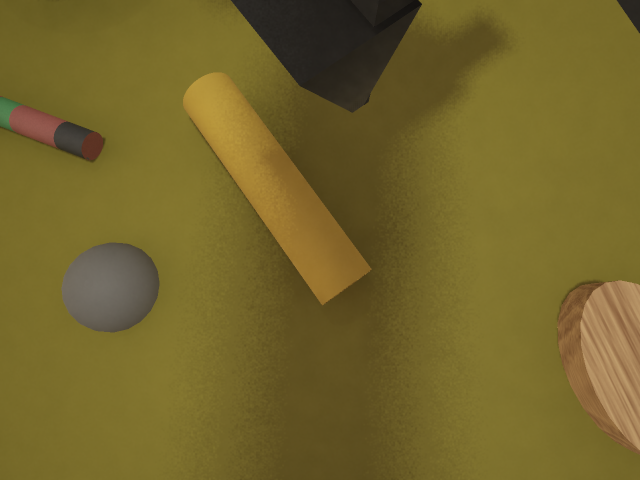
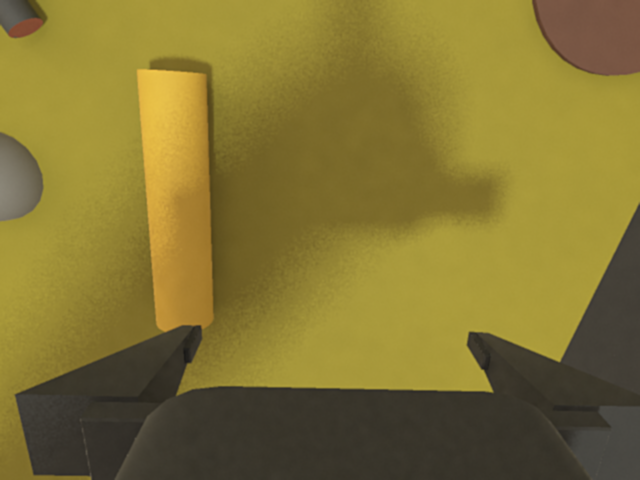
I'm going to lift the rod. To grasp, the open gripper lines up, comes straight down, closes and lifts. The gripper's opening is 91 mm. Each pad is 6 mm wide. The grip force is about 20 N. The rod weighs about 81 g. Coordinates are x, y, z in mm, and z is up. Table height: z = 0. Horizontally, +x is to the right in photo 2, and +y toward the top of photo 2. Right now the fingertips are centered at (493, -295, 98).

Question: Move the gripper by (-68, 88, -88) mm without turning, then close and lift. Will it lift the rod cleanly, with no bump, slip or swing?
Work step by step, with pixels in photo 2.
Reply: Open fingertips: (86, 69) and (281, 76)
Their height above the table: 9 mm
Way in: clear.
The fingers overlap it by 21 mm from their tips.
Width at the pads: 29 mm
Once gripped, the pads press on it head-on.
Weight: about 81 g
Center of mass: (179, 207), 64 mm horizontally from the middle of where it's gripped
The pads can hold that.
Answer: Yes.
